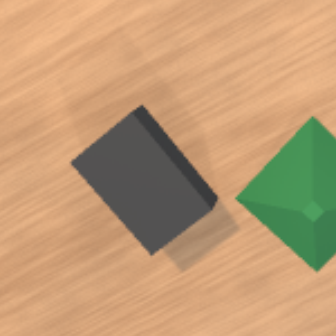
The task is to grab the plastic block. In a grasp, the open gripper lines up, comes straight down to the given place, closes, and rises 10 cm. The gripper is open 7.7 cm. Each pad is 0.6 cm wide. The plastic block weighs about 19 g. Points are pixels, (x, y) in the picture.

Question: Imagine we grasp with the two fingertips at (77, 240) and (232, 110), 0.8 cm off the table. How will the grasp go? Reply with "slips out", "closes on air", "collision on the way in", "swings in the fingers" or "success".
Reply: success
